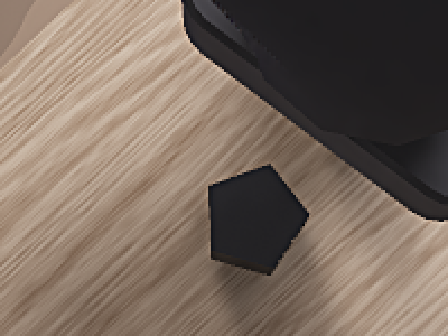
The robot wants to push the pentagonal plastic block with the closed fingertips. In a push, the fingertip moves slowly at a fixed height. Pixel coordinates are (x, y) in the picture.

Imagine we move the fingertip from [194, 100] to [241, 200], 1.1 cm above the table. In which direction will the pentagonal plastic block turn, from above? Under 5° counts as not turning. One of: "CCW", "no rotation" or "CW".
no rotation
